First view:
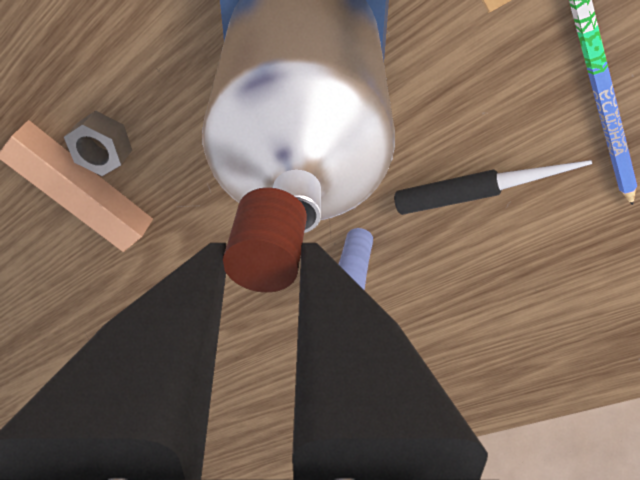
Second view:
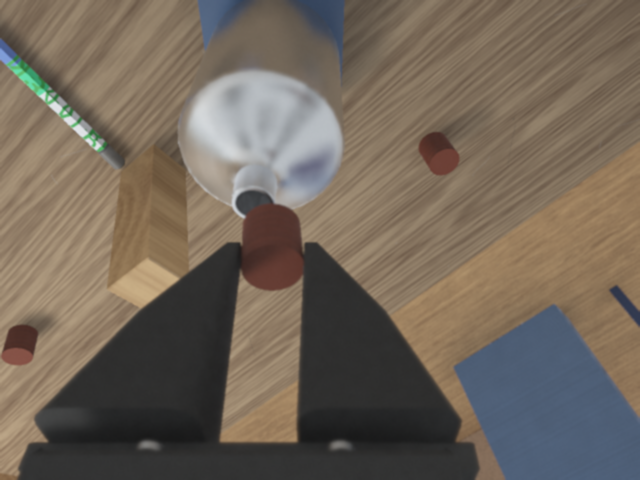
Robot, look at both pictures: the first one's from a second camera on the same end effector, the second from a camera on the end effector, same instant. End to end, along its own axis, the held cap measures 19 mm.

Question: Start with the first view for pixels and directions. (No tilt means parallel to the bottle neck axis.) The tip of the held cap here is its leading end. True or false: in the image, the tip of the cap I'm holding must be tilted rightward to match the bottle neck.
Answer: False

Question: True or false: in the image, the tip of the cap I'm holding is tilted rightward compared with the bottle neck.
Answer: True

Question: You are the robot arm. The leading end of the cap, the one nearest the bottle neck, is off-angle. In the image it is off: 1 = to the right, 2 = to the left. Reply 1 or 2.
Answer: 1

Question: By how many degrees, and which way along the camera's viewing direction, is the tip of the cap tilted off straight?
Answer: 2° toward the camera

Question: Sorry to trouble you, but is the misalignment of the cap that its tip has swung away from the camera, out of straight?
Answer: No

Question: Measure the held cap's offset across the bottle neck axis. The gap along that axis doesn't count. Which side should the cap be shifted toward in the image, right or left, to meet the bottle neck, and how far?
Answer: Right, 6.1 mm

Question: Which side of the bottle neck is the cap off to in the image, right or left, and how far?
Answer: Left, 6.1 mm

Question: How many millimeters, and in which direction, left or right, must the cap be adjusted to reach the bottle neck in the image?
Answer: 6.1 mm, right

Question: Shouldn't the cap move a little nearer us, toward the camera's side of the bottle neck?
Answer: No

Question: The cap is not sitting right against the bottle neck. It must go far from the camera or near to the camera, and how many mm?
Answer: Far from the camera, by 4.2 mm.

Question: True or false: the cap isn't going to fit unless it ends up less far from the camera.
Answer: False
